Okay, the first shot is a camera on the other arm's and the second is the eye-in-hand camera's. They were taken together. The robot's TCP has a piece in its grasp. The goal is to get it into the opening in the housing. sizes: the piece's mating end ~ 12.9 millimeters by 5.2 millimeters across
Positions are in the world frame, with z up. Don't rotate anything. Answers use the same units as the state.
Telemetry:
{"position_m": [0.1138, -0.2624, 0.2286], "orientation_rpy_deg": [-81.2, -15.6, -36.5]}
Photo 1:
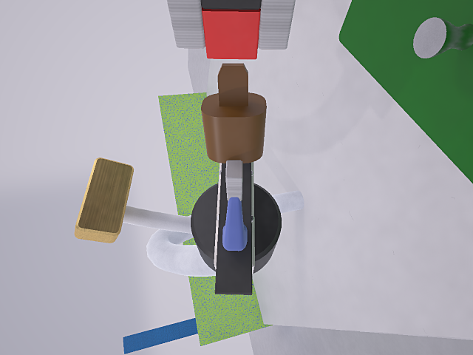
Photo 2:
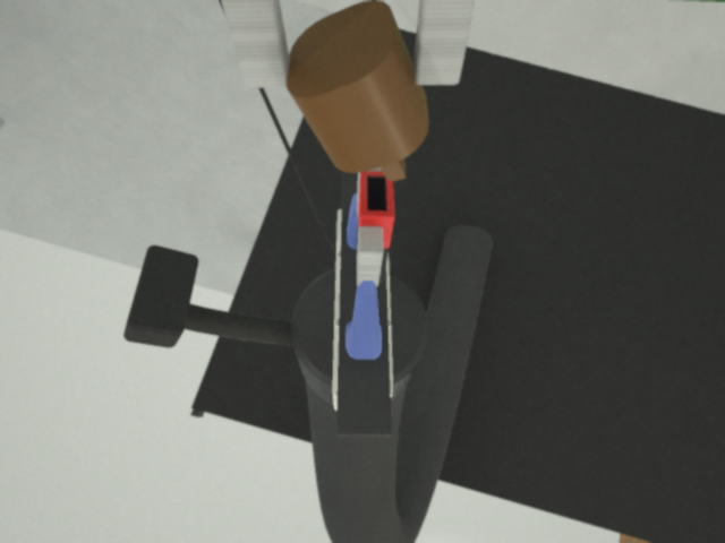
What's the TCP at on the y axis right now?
-0.2624
